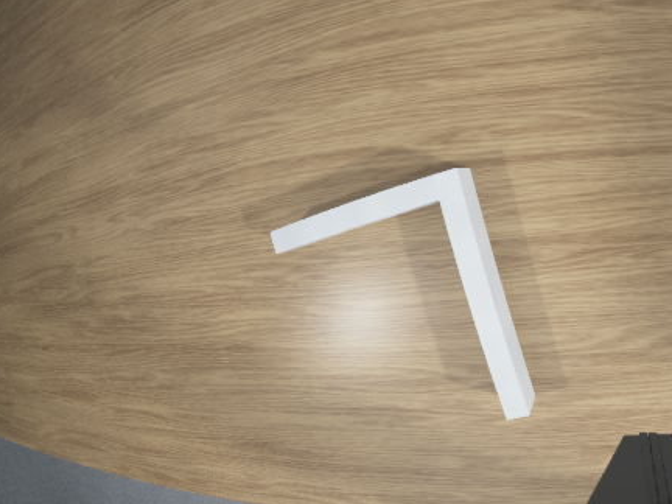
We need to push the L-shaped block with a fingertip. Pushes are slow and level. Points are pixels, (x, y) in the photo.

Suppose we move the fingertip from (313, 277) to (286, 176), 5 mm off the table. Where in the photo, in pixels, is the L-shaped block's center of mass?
(427, 258)

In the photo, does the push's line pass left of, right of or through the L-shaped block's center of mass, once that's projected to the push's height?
Left of it

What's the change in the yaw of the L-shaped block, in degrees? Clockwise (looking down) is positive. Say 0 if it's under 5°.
24
